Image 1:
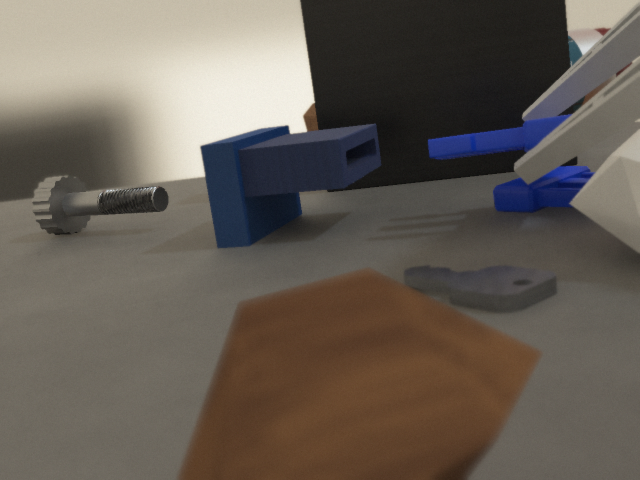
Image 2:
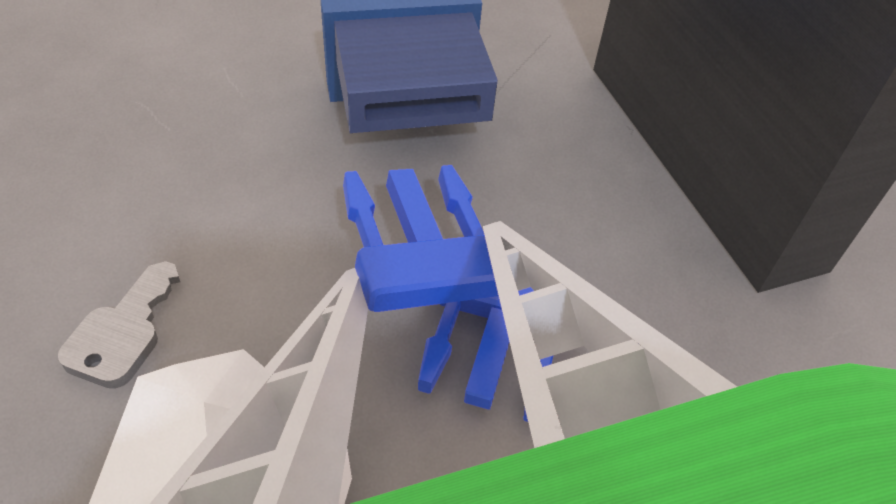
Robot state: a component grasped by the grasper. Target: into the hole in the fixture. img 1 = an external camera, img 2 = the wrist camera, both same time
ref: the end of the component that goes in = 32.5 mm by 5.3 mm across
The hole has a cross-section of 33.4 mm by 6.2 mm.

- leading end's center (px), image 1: (433,150)
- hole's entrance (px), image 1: (362,153)
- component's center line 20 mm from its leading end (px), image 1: (501,141)
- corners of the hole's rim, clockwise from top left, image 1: (345,151), (374,137), (376,155), (348,171)
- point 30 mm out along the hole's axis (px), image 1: (454,144)
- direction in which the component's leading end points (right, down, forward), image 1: [-0.96, 0.10, 0.24]
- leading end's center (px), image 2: (398,175)
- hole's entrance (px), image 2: (423,107)
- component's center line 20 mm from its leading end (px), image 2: (421,230)
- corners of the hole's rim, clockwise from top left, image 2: (364,104), (481,94), (479,111), (364,121)
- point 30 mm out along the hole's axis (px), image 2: (443,182)
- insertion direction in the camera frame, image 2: [-0.20, -0.76, 0.61]
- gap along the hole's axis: 25.9 mm
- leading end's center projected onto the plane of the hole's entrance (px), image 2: (384,111)
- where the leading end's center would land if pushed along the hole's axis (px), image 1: (352,158)

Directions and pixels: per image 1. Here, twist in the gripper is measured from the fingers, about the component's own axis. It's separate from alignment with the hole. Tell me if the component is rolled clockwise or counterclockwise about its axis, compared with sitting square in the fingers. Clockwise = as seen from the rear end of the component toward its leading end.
clockwise

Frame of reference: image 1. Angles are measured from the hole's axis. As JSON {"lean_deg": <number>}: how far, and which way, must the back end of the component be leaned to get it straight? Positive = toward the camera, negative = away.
{"lean_deg": 6.6}

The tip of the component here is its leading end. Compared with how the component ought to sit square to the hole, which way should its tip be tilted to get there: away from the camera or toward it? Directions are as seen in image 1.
Away from the camera

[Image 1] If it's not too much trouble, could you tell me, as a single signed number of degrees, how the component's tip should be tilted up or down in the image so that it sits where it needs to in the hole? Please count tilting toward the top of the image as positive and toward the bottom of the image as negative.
+1.7°

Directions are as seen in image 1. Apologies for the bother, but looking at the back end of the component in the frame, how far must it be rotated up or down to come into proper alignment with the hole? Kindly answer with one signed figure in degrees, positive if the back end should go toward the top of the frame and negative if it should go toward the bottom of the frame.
-1.7°

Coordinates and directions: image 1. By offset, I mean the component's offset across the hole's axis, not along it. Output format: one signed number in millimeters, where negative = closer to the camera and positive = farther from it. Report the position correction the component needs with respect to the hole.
11.1

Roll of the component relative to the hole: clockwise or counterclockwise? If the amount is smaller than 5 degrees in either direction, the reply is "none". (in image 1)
clockwise
